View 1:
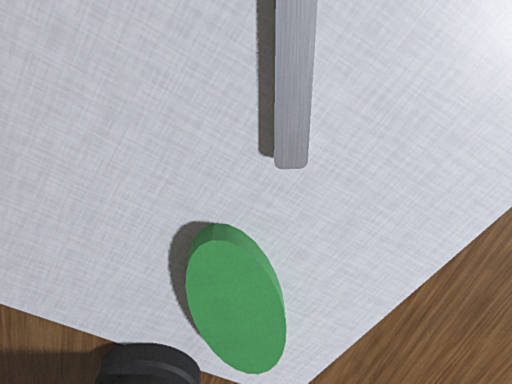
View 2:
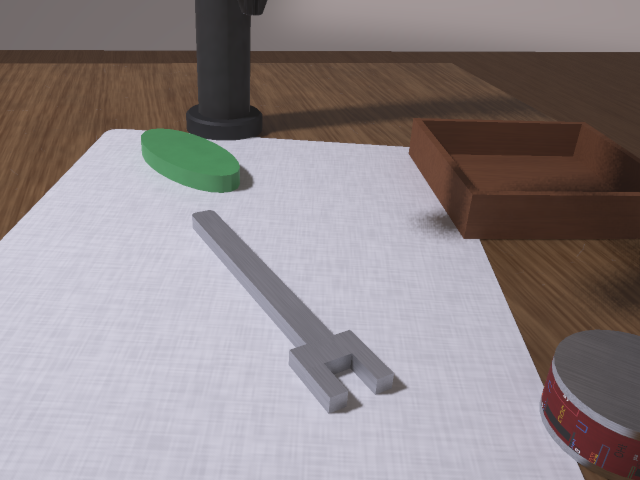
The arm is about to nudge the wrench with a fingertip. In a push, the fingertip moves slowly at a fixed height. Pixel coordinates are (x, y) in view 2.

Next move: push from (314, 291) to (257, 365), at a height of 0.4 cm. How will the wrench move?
It slides, and turns clockwise by about 20° (seen from above).
